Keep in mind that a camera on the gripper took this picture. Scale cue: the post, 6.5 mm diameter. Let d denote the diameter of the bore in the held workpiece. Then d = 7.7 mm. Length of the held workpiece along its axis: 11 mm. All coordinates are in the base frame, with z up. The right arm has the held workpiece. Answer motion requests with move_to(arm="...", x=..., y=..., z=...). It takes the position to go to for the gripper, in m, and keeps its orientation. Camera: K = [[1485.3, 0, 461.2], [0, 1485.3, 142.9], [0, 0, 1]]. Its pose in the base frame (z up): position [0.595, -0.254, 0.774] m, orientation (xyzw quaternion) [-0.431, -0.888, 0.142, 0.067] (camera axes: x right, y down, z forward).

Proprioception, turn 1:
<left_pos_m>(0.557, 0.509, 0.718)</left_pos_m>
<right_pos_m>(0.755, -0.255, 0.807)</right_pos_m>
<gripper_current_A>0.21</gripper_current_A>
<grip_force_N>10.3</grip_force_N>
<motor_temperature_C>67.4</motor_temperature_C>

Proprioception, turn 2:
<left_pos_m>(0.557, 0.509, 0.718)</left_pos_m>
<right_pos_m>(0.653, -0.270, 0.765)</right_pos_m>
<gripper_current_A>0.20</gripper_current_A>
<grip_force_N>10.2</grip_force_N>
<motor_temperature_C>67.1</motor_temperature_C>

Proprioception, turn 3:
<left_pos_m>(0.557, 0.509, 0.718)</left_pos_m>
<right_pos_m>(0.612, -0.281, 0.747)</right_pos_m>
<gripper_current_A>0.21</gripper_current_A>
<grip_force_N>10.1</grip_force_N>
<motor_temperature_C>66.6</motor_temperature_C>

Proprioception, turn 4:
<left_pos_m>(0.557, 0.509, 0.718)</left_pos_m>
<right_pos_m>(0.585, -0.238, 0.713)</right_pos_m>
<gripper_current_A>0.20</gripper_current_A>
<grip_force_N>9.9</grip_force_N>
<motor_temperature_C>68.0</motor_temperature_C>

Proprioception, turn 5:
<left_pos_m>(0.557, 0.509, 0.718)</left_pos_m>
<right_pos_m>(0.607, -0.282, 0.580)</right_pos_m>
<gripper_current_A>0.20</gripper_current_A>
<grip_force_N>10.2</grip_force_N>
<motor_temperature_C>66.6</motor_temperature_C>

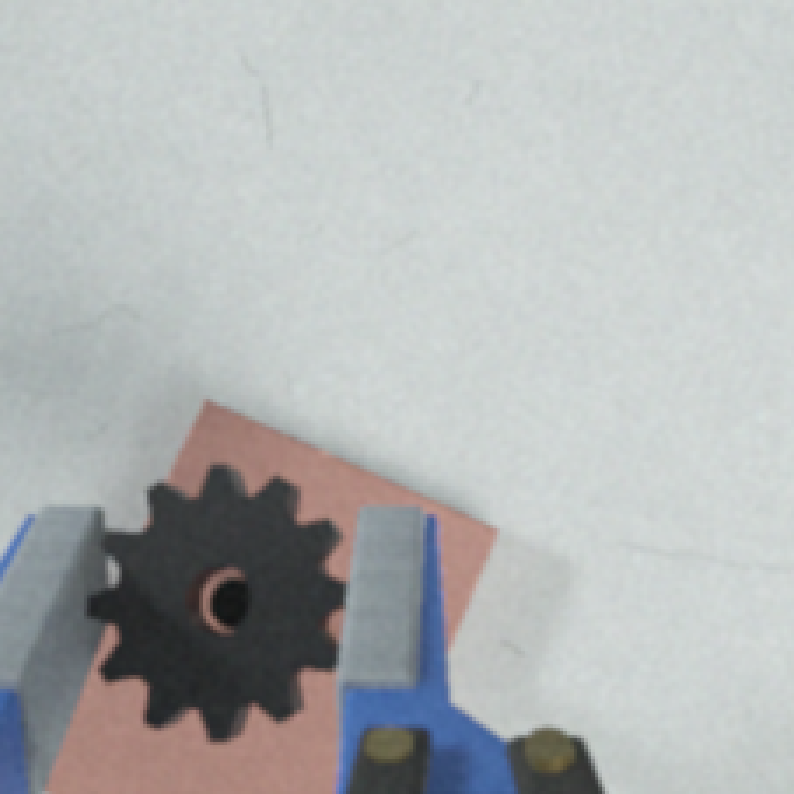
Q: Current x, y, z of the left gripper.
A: (0.557, 0.509, 0.718)
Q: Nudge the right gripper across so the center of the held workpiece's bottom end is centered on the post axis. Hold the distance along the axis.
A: move_to(arm="right", x=0.608, y=-0.283, z=0.580)
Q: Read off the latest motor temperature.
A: 66.6 C
